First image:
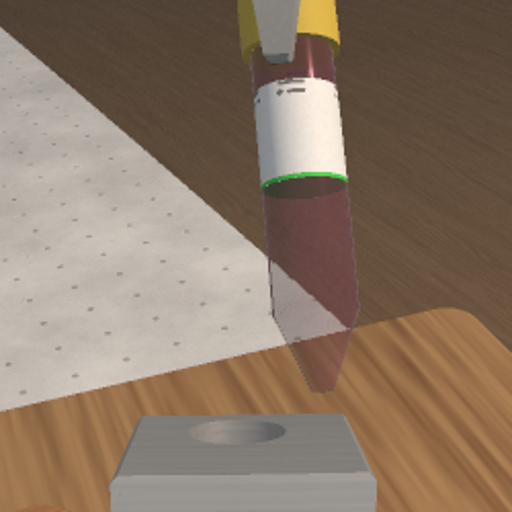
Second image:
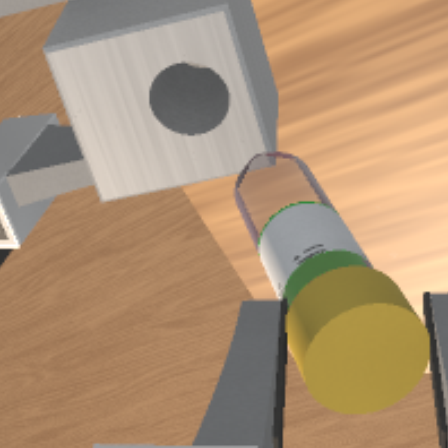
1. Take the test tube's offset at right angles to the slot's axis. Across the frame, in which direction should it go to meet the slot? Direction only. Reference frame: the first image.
left
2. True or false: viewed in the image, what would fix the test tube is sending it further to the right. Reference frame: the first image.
False
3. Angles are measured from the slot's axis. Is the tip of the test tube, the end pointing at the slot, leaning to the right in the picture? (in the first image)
Yes
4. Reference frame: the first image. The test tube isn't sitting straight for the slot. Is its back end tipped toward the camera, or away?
Away
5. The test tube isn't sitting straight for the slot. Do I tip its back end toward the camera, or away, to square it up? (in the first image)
Toward
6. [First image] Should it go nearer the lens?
Yes
